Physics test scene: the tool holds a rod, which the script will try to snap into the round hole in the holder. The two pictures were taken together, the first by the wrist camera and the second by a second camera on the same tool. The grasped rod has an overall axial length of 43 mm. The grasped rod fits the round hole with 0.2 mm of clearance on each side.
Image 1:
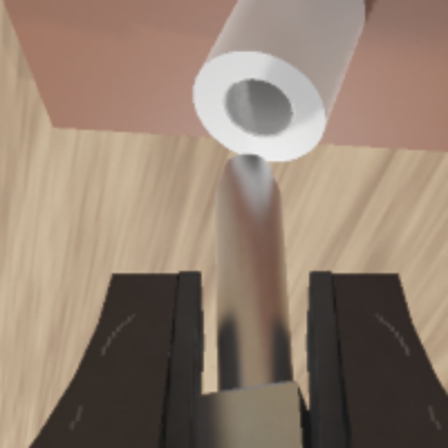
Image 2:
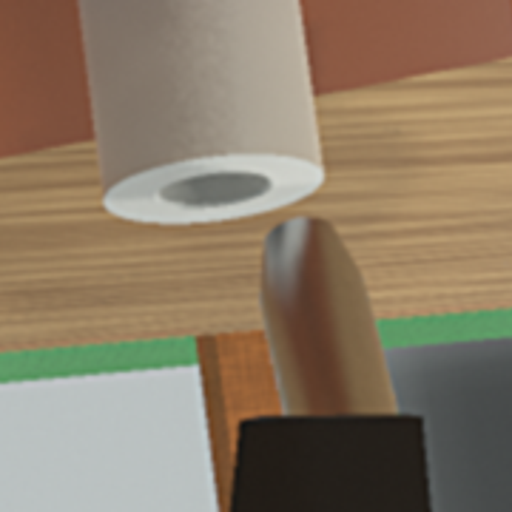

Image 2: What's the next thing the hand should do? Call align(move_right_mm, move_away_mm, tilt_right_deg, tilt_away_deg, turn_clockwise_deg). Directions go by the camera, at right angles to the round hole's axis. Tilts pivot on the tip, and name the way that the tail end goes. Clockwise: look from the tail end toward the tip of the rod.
align(-5.3, 0.0, -4, 19, 0)
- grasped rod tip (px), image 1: (247, 169)
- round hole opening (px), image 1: (258, 109)
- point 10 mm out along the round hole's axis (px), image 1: (231, 168)
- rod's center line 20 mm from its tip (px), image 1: (252, 318)
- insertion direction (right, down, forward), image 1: [0.28, -0.72, 0.63]
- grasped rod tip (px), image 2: (299, 238)
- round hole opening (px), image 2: (214, 191)
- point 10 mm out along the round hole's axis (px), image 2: (233, 333)
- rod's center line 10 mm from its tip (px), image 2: (329, 364)
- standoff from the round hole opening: 4.1 mm
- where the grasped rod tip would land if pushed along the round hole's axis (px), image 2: (291, 180)
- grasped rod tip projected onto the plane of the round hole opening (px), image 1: (257, 145)
